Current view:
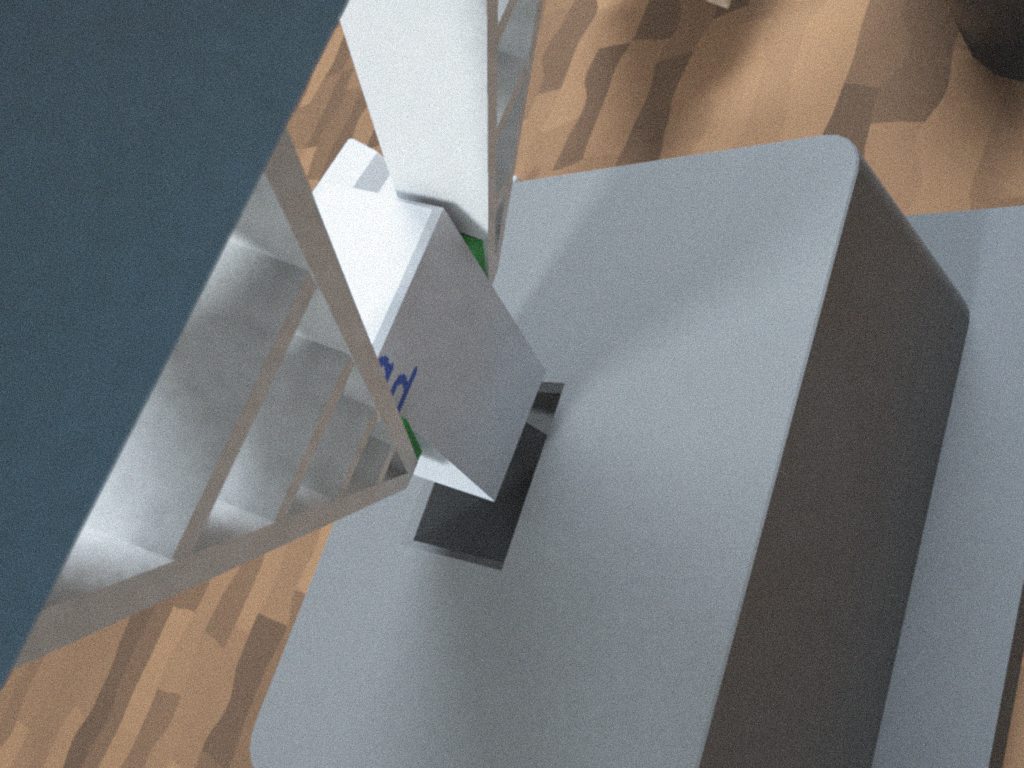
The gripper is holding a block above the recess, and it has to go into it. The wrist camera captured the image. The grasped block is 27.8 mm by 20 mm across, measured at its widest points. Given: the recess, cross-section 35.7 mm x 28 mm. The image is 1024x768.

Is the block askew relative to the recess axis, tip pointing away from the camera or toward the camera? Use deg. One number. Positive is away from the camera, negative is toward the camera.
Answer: +25.5
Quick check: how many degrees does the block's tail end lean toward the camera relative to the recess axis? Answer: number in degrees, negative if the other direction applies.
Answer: +25.5
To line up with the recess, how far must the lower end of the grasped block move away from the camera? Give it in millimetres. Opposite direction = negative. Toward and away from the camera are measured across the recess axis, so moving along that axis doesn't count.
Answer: +2.5
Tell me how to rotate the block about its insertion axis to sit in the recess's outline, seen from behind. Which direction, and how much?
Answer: Counterclockwise, 2.0 degrees
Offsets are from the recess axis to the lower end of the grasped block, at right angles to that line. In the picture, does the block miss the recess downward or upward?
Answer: It misses upward in the picture.
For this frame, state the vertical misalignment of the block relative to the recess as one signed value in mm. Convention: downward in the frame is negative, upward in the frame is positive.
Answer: +7.2 mm
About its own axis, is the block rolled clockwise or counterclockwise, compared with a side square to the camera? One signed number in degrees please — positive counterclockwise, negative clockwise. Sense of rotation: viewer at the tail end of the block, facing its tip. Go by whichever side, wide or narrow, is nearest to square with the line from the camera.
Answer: +27.9
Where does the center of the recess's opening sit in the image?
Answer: [480, 465]
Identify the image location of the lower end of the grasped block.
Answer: [476, 422]
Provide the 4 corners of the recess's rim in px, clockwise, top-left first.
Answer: [464, 384], [556, 390], [498, 560], [407, 537]
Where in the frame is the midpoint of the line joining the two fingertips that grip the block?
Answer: [419, 362]
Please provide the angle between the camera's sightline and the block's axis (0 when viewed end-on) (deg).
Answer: 25.9 degrees
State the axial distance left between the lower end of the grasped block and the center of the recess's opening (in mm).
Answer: 8.5 mm
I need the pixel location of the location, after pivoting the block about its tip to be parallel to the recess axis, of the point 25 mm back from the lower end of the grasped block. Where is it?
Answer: [385, 369]
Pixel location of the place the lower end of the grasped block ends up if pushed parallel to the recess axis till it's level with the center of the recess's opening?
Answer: [504, 439]
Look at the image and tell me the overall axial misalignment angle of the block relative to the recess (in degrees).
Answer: 26.3 degrees
